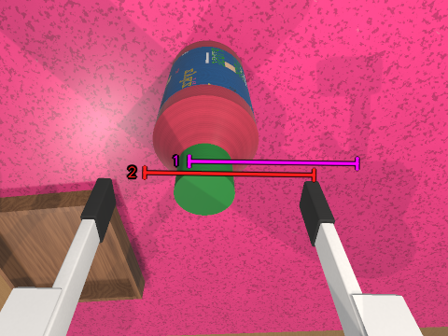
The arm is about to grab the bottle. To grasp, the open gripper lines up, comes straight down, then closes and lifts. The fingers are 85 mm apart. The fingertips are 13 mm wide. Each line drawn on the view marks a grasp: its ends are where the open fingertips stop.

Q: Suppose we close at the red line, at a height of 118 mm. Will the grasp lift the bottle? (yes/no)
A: yes
